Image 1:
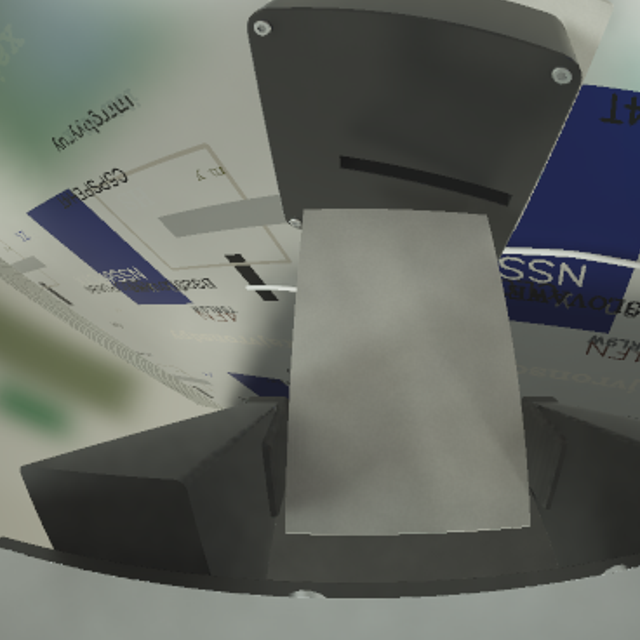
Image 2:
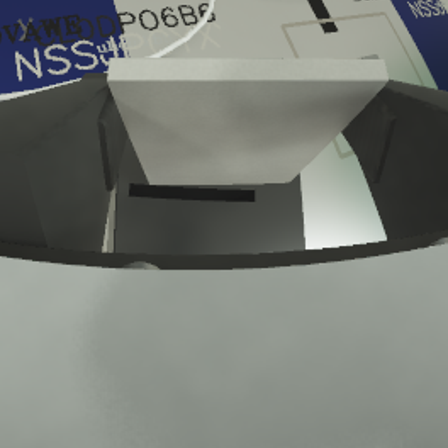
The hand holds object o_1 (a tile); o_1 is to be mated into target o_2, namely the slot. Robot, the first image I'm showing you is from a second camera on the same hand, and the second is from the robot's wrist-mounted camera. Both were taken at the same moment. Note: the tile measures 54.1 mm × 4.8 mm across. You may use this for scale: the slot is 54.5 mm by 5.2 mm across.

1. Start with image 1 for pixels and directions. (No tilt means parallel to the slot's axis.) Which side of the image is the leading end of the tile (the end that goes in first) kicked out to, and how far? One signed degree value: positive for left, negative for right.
15°

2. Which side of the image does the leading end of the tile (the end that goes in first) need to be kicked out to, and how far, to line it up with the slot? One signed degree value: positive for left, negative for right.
-15°

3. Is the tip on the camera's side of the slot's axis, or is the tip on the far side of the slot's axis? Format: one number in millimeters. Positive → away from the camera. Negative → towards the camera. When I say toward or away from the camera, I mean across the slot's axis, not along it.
4

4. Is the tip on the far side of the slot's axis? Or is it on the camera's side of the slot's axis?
Far side

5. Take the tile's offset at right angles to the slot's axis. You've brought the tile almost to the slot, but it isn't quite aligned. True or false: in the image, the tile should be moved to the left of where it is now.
False

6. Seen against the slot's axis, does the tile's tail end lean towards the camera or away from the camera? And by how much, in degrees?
Towards, 1°
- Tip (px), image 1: (396, 214)
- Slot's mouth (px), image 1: (425, 178)
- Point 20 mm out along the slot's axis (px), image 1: (413, 221)
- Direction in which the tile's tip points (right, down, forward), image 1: [0.00, -0.95, 0.30]
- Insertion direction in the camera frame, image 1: [0.26, -0.92, 0.29]
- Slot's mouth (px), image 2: (194, 193)
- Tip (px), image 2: (220, 178)
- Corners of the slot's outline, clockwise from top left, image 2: (129, 183), (254, 189), (255, 201), (129, 195)
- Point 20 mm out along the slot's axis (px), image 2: (209, 183)
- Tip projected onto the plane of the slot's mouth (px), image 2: (207, 187)
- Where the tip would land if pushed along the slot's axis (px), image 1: (406, 181)

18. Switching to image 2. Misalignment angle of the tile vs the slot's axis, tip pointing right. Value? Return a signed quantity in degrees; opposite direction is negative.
15

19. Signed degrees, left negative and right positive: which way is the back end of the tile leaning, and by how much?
-15°
